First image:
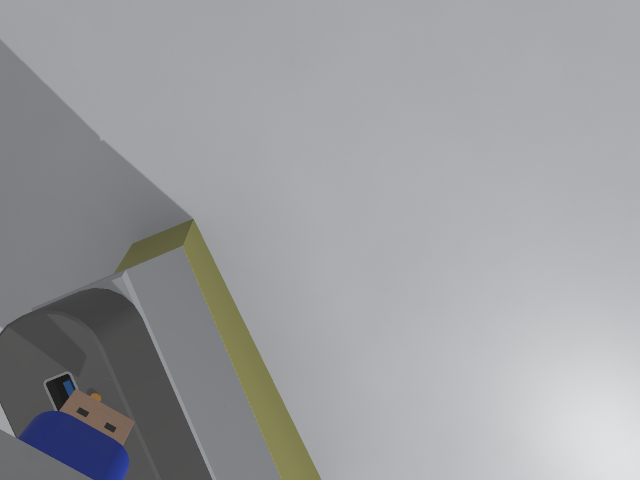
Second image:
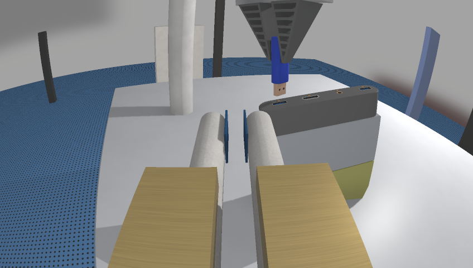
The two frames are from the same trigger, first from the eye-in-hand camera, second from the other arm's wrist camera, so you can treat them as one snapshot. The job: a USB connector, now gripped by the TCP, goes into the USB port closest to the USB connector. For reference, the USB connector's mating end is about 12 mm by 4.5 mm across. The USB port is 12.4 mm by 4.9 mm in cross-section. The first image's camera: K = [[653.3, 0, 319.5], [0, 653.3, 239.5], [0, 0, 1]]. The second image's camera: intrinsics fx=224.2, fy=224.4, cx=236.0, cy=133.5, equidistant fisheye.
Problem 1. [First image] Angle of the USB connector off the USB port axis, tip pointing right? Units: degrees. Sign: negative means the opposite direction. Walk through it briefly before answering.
Tip at (99, 414)
10 mm back along its center line: (81, 443)
If it were straight, that would be at (77, 435)
The difference has a component of 3.7 px right
At about 6.03 px/mm, that's 3.7 / 6.03 = 0.6 mm
Its tail end leans asin(0.6 / 10) = 3° that way, so its tip points left
Answer: -3

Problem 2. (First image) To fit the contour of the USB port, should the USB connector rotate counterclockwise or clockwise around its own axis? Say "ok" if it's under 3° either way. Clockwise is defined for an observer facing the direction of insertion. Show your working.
Across its tip, its midline runs from (69, 397) to (129, 430)
Matched to the USB port, that would run from (84, 385) to (114, 442)
So it's rolled about 34° counterclockwise
Answer: clockwise

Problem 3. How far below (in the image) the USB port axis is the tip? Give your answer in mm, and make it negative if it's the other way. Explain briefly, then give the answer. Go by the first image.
Tip at (99, 414), USB port at (70, 407)
Gap along the axis ≈ 5.2 mm
Pushed straight in, it lands at (109, 404)
Its miss has a component of 3.9 px up in the image
Scale that way ≈ 5.19 px/mm
Offset = 3.9 / 5.19 = 0.8 mm
Answer: -0.8

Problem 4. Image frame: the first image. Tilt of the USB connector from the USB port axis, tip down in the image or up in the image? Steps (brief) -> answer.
Tip at (99, 414)
10 mm back along its center line: (81, 443)
If it were straight, that would be at (77, 435)
The difference has a component of 7.6 px down in the image
At about 5.9 px/mm, that's 7.6 / 5.9 = 1.3 mm
Its tail end leans asin(1.3 / 10) = 7° that way, so its tip points up in the image
Answer: up
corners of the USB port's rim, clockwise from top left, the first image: (44, 382), (68, 373), (95, 433), (71, 442)
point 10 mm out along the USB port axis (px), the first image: (46, 427)
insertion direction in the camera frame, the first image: [0.02, -0.09, 1.00]
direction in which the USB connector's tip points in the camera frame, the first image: [-0.04, -0.22, 0.98]
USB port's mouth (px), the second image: (279, 103)
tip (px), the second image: (279, 94)
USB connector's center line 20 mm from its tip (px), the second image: (280, 73)
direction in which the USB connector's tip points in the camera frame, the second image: [0.05, 0.87, 0.48]
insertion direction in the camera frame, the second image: [0.19, 0.85, 0.49]
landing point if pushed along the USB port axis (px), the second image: (280, 99)

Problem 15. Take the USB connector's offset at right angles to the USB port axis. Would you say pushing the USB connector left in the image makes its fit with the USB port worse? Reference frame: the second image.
No

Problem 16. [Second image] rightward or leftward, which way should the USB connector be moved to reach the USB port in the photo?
leftward
